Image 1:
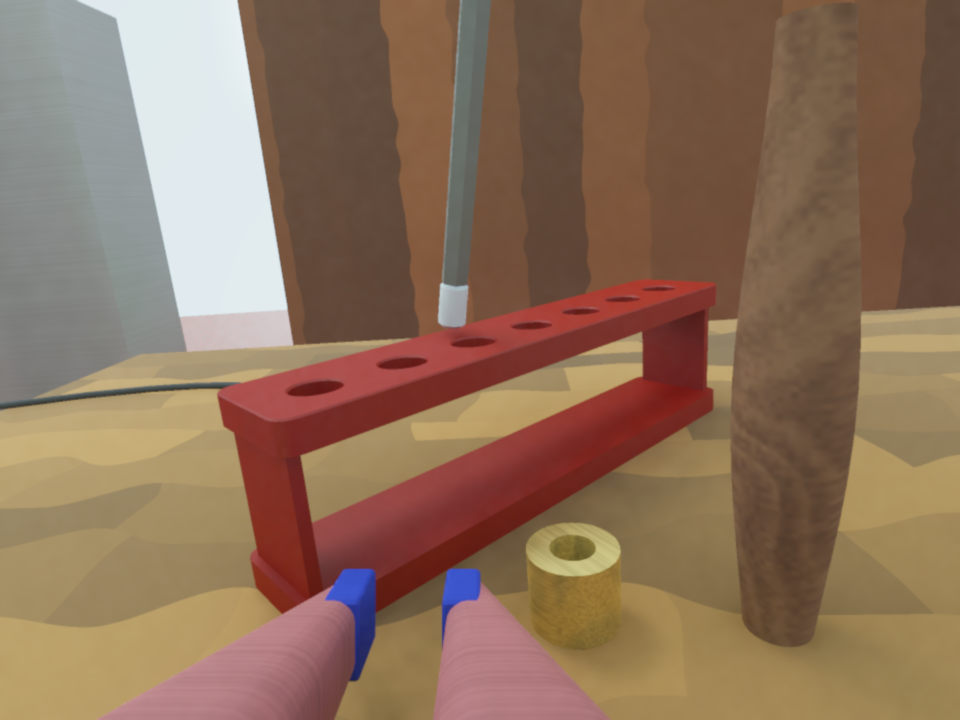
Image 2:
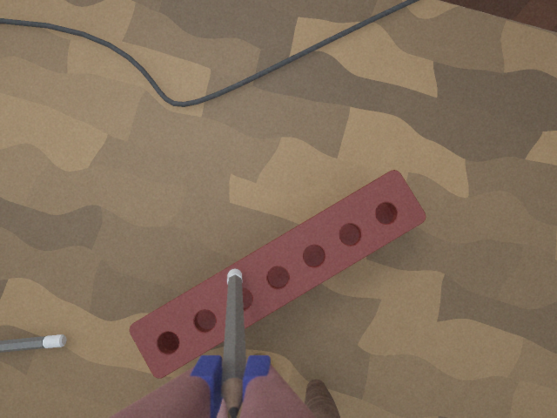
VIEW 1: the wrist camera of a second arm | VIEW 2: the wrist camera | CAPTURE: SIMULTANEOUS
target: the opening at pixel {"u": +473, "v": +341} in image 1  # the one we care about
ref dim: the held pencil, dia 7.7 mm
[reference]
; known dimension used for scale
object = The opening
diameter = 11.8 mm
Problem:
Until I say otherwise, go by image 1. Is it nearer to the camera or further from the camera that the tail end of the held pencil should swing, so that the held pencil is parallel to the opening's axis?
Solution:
further
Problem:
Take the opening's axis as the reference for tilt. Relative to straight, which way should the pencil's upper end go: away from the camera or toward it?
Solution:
Its upper end should go away from the camera.
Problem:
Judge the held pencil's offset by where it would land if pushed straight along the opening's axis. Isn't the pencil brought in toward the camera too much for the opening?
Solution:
No
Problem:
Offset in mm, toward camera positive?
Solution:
-12.3 mm
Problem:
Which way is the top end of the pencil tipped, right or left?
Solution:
It's tipped right.
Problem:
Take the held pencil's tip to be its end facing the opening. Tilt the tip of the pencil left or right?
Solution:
Right
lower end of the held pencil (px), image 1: (451, 325)
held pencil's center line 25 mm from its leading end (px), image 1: (458, 237)
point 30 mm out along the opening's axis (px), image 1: (463, 225)
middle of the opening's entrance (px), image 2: (241, 299)
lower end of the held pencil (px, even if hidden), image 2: (234, 275)
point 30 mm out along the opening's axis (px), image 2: (234, 308)
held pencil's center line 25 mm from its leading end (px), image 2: (234, 289)
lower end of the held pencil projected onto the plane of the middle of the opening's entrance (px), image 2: (235, 275)
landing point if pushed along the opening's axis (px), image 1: (452, 333)
